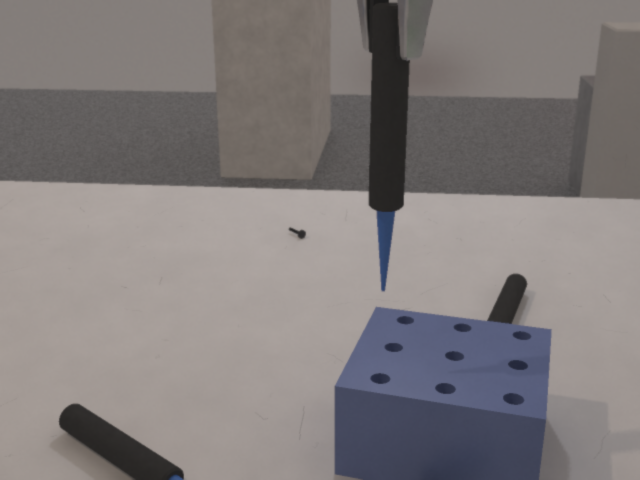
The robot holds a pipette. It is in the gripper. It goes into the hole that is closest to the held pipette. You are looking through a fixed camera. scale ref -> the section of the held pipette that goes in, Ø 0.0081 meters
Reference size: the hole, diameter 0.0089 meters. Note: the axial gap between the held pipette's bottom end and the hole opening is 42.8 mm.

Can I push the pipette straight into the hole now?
Yes. It's lined up and straight, so guide it straight in.
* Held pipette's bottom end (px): (383, 290)
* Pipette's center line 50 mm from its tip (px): (386, 177)
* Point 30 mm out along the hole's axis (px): (381, 318)
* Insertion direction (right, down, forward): [0.00, 0.93, 0.37]
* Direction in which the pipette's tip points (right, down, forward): [0.00, 0.93, 0.38]
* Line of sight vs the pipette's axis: 64°
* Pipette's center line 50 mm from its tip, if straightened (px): (386, 177)
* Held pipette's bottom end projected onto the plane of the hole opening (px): (380, 378)
